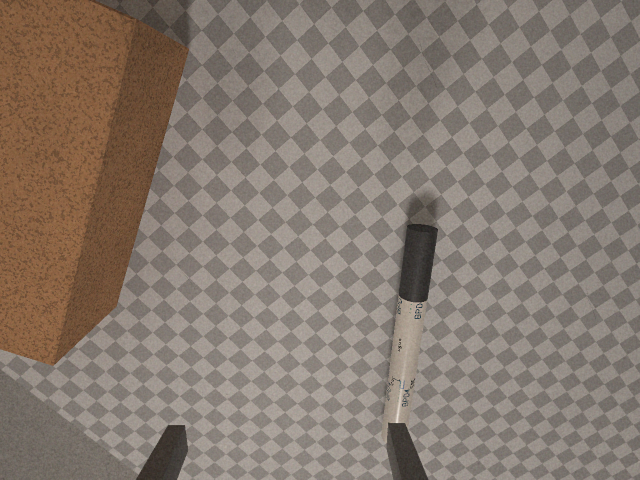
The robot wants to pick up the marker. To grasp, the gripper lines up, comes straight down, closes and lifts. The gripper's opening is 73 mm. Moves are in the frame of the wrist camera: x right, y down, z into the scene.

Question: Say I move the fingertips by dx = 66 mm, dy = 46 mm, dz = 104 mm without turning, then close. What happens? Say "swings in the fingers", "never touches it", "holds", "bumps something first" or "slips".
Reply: holds

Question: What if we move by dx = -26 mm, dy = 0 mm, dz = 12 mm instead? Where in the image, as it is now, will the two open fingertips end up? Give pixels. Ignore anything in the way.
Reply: (133, 421) and (317, 420)
